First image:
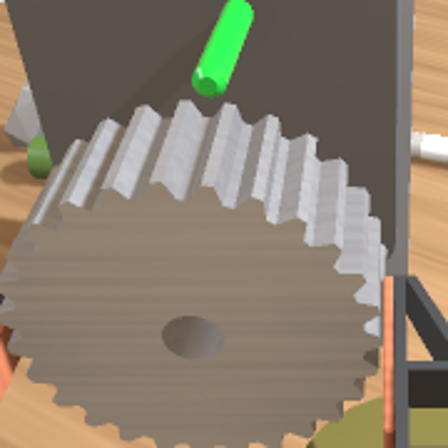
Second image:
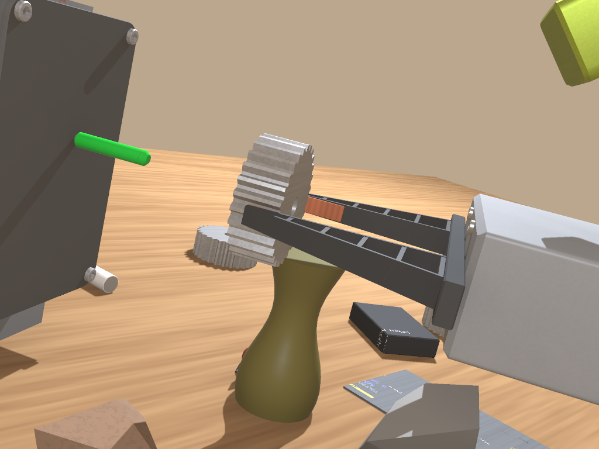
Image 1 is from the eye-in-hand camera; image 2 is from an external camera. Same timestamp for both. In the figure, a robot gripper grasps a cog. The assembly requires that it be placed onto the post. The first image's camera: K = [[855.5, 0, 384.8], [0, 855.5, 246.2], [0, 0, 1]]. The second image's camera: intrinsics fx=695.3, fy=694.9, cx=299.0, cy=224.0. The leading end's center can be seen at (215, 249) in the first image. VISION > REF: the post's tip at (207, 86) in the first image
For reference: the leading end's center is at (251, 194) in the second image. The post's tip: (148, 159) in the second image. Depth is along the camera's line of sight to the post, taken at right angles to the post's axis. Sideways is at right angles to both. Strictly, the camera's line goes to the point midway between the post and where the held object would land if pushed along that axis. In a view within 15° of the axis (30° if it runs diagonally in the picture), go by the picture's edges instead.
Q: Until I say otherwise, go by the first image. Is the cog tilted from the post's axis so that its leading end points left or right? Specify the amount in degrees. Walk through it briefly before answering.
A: Leading end at (215, 249)
10 mm back along its center line: (203, 297)
If it were straight, that would be at (200, 297)
The difference has a component of 3.2 px right
At about 7.69 px/mm, that's 3.2 / 7.69 = 0.4 mm
Its back end leans asin(0.4 / 10) = 2° that way, so its leading end points left
Answer: Left, 2 deg
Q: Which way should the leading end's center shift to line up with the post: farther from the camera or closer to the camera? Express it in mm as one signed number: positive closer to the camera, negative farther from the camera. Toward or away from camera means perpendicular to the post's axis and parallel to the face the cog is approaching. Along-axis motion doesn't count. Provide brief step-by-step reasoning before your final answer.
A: The first image: leading end at (215, 249), post at (207, 86)
The second image: leading end at (251, 194), post at (148, 159)
Let g be the gap along the axis, d the offset away from the first image's camera, and s the offset to the right in the first image
s ≈ 9.6 mm
In the first image it looks 20.5 mm out along the axis: 0.52 g + 0.85 d - 0.05 s = 20.5
In the second image it looks 40.2 mm out along the axis: 0.9 g - 0.1 d + 0.43 s = 40.2
Solving: g = 40.1 mm, d = 0.2 mm
Answer: +0.2
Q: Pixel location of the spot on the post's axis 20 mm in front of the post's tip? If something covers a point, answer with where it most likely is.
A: (181, 147)
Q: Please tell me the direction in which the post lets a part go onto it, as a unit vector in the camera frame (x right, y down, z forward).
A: [0.04, -0.63, 0.78]
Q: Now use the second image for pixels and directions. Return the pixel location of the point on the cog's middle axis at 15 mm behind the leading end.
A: (288, 204)
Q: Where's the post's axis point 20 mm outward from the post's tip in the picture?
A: (195, 172)
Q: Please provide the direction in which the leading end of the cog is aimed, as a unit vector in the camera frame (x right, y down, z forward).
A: [-0.95, -0.27, 0.18]
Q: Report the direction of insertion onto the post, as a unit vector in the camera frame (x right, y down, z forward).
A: [-0.94, -0.27, 0.23]
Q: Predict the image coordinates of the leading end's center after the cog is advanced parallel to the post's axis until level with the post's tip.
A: (157, 167)
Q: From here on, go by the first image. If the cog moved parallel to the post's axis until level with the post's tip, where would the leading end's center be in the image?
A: (259, 106)
